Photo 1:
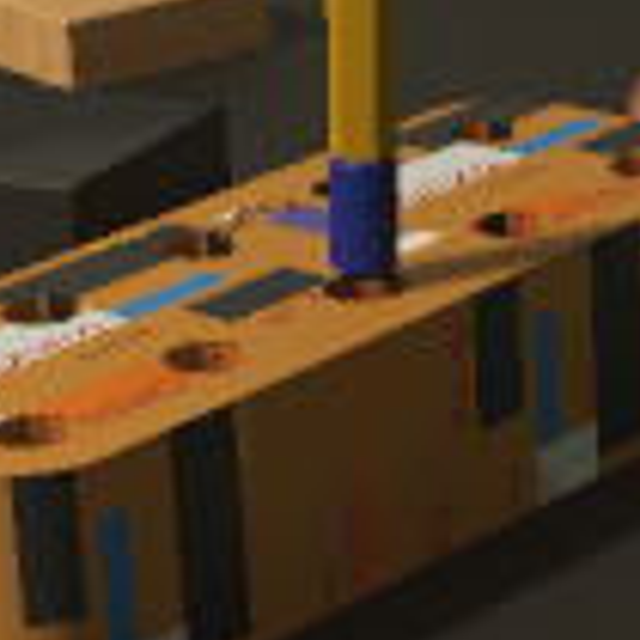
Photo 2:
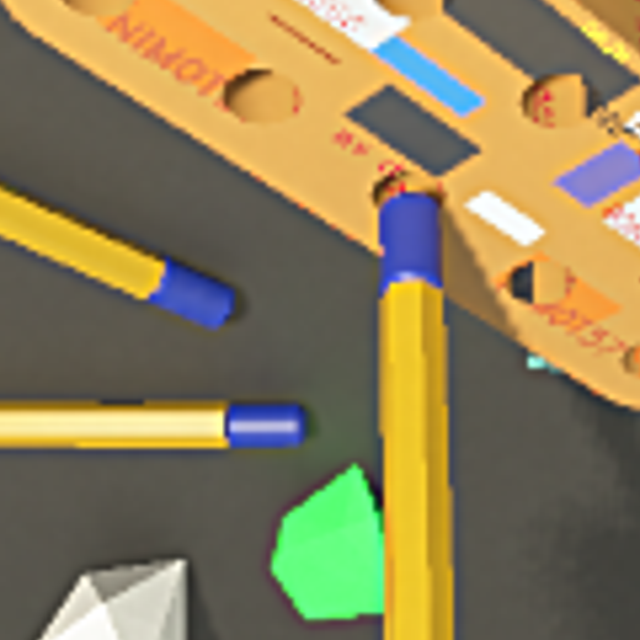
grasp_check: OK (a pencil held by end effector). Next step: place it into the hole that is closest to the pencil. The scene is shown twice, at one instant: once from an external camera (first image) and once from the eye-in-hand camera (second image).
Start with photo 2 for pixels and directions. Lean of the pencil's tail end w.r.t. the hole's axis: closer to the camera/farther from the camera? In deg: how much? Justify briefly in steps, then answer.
If it were straight, the pencil would be seen about 50° from end-on
It's seen about 53° from end-on
Its tail end leans 53 - 50 = 3° farther from the camera, so its leading end points closer to the camera
Answer: Farther, 3°

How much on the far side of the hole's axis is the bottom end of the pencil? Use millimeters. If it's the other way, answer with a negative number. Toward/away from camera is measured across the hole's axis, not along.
0.0
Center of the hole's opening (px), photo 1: [366, 287]
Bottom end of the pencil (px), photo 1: [365, 272]
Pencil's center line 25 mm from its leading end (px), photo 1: [363, 52]
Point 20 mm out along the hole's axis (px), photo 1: [356, 113]
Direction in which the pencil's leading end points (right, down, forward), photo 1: [0.02, 0.93, 0.36]
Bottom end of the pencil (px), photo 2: [410, 205]
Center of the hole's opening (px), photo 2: [409, 195]
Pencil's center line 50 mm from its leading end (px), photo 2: [417, 564]
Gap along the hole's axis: 1.6 mm
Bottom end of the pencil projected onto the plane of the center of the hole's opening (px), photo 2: [410, 195]
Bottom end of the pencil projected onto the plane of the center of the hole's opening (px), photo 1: [366, 286]
